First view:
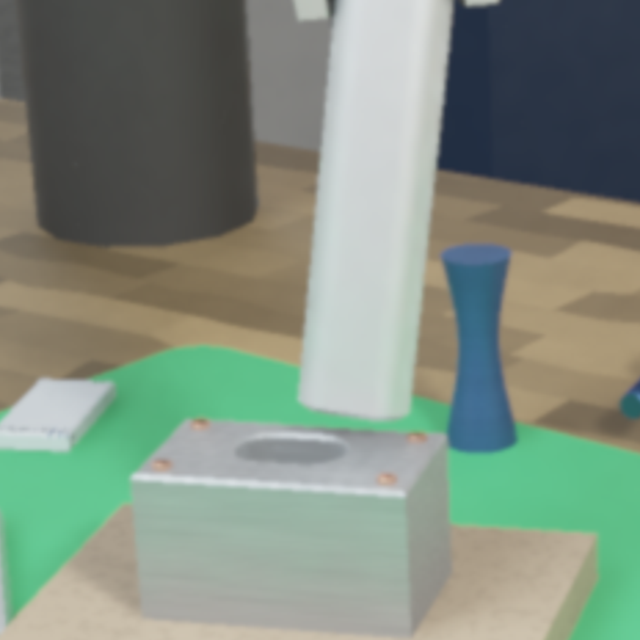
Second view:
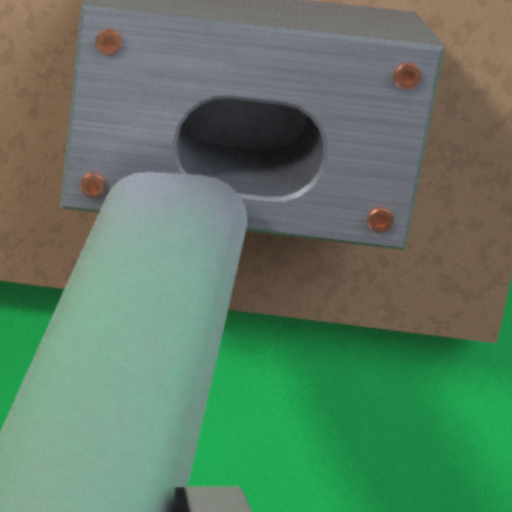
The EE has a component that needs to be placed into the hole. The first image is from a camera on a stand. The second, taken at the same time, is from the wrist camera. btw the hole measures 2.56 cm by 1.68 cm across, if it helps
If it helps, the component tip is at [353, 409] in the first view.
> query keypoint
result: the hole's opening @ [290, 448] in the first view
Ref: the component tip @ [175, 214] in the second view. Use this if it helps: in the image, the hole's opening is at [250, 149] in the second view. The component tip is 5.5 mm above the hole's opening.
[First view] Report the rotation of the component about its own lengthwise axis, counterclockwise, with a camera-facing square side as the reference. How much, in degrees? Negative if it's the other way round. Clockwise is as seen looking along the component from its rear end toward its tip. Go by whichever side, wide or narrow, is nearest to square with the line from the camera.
-8
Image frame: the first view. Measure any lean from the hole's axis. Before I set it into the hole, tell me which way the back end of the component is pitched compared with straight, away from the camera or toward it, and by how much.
Away from the camera by 6°
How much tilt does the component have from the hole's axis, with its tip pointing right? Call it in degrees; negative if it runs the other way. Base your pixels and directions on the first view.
-8
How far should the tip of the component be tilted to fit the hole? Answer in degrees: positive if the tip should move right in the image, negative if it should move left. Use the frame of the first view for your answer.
+8°
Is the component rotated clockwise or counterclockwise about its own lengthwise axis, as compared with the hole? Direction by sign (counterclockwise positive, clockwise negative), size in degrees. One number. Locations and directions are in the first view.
+6
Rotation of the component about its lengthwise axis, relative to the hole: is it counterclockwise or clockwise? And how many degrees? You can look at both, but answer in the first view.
Counterclockwise, 6°
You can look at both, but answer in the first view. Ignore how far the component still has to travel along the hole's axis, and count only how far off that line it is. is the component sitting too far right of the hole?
yes
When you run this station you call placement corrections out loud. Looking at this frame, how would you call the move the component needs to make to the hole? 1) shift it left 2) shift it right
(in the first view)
1
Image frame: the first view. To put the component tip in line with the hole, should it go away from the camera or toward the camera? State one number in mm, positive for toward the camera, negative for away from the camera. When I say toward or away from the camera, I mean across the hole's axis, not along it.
+7.6
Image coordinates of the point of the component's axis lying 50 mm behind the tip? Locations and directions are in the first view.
[375, 188]
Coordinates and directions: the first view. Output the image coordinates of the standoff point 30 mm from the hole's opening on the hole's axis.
[282, 319]
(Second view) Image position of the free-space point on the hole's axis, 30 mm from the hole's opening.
[257, 200]
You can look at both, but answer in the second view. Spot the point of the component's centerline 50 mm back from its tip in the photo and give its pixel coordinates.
[127, 357]
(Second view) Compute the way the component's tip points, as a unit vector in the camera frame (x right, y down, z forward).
[0.22, -0.44, 0.87]
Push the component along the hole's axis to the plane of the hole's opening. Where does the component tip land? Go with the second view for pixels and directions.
[176, 204]
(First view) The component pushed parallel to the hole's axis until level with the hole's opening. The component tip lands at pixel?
[354, 432]
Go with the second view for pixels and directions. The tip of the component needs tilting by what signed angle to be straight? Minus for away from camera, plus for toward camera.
-7°
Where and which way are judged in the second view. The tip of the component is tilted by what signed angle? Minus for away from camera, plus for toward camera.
+7°
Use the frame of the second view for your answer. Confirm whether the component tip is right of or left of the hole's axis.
Left
